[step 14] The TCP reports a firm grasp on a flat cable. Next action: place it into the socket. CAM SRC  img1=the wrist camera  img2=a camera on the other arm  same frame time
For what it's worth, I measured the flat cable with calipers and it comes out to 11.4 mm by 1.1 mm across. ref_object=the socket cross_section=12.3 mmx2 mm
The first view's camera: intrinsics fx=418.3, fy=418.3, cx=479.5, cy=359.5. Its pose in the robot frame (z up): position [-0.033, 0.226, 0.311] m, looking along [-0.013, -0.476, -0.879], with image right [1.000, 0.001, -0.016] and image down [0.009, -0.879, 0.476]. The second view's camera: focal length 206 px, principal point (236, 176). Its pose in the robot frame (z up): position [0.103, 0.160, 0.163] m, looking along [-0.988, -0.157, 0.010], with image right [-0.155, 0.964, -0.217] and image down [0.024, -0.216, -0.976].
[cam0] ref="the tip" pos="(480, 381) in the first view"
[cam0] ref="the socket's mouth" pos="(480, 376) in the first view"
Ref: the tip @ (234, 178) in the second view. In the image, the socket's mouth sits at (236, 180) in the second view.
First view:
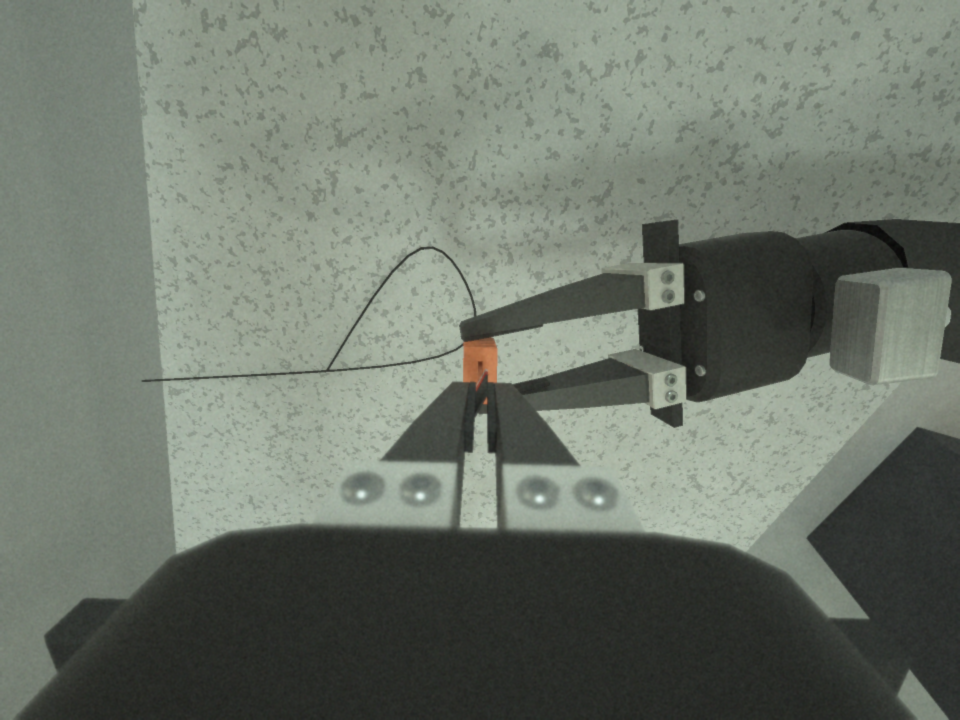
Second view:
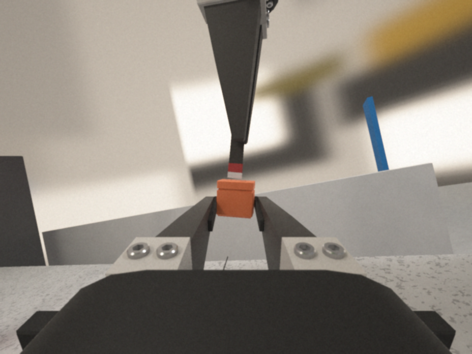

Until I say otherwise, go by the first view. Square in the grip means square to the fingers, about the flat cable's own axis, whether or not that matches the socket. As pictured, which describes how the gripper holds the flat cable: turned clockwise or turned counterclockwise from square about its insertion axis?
It's held turned clockwise from square.
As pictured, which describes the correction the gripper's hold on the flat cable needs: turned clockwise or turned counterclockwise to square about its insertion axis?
It needs to be turned counterclockwise.
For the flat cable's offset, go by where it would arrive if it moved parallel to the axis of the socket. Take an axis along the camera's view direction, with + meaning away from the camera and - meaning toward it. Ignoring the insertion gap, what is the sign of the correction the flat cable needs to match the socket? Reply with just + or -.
-
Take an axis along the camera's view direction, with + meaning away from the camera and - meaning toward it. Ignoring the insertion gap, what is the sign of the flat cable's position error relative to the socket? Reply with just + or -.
+
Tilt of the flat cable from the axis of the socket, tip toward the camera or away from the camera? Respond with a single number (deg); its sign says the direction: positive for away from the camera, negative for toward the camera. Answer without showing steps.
3
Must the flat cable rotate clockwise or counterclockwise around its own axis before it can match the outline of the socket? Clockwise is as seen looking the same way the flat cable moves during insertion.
counterclockwise
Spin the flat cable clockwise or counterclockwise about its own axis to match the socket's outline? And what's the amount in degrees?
counterclockwise, 28°
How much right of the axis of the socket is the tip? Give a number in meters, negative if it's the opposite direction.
-0.0002
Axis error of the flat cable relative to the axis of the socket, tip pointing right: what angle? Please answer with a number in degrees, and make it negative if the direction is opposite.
2
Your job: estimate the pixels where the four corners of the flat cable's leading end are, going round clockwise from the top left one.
(485, 368), (488, 369), (474, 393), (472, 392)
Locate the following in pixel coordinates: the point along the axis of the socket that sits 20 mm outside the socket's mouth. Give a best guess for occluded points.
(481, 390)
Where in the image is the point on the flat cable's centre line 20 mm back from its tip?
(479, 394)
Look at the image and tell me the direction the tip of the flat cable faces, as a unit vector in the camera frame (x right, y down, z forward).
[0.01, -0.19, 0.98]
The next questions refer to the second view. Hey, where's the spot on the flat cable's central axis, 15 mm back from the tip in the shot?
(236, 156)
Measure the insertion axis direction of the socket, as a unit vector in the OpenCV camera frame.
[-0.03, 1.00, 0.07]
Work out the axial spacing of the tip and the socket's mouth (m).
0.0017 m
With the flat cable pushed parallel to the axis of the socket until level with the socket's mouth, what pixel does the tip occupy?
(234, 180)
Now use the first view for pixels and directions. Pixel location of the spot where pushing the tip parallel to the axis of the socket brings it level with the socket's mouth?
(480, 379)
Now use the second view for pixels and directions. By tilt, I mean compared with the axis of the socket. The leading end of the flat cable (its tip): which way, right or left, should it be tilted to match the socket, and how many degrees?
Right, 3°
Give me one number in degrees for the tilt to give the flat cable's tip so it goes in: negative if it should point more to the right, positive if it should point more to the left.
-3°
